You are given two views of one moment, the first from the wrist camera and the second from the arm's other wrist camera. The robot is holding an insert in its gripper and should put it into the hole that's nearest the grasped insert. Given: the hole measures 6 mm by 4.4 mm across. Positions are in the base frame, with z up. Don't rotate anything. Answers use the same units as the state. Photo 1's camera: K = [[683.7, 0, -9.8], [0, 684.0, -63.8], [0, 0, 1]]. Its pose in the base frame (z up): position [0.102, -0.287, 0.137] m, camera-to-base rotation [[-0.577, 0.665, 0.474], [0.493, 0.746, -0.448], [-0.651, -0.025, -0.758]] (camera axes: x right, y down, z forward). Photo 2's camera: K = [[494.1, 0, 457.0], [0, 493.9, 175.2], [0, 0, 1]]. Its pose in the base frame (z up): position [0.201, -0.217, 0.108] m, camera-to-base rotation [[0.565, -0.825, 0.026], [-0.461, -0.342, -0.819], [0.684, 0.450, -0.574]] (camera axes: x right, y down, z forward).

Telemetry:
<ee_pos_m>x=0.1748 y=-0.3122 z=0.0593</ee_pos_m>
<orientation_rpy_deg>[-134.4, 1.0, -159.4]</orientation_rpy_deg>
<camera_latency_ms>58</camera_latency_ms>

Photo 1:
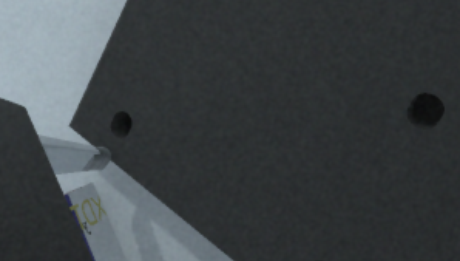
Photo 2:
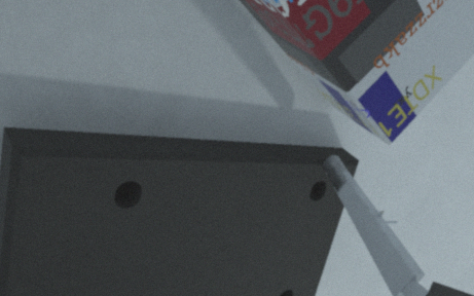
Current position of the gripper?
x=0.1748 y=-0.3122 z=0.0593
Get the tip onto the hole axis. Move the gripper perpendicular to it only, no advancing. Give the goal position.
x=0.1664 y=-0.3152 z=0.0593
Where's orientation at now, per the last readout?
[-134.4, 1.0, -159.4]
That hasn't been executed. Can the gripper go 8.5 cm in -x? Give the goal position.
x=0.0898 y=-0.3122 z=0.0593
